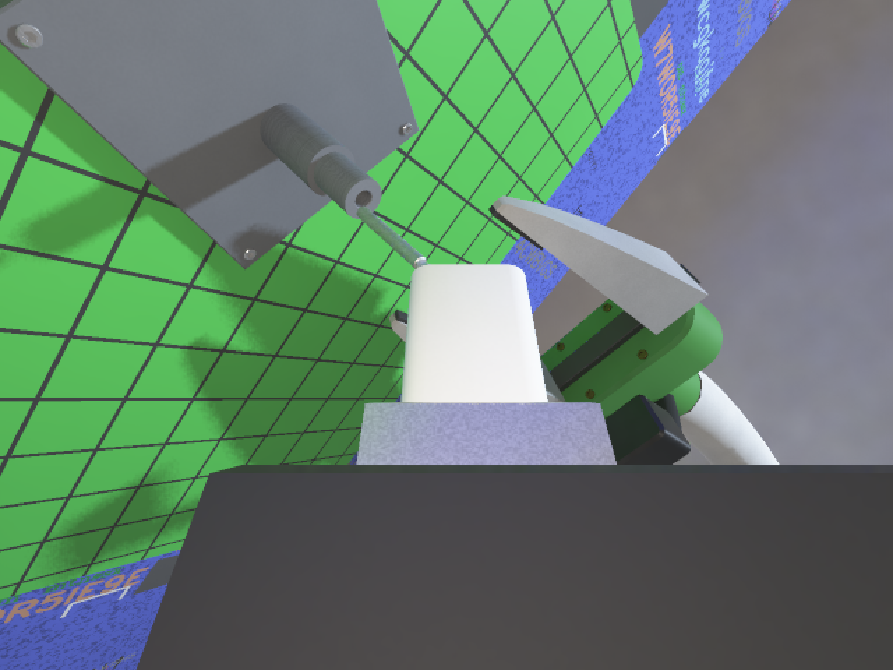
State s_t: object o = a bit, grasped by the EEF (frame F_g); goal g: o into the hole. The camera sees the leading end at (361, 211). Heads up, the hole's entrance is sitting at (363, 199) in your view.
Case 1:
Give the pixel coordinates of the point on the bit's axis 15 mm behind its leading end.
(391, 237)
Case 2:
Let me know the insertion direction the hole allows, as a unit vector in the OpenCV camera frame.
[-0.64, -0.62, 0.45]
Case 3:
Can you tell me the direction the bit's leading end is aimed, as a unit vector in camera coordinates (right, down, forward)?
[-0.59, -0.58, 0.55]
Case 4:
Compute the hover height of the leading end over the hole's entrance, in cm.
0.49
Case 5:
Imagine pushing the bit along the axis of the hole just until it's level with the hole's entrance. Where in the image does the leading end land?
(352, 202)
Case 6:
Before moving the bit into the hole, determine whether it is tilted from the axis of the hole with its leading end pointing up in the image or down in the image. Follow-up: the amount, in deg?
1° down
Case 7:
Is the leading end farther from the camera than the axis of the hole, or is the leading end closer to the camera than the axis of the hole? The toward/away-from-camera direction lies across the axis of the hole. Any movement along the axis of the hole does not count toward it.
closer
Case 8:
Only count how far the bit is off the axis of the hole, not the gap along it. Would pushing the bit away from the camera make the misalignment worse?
No
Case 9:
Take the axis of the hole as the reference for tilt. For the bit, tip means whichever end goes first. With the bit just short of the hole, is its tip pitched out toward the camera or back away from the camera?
Back away from the camera
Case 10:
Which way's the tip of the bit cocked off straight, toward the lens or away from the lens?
Away
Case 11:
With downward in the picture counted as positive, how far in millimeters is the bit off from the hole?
+2.9 mm
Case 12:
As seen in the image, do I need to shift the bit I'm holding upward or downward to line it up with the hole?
upward
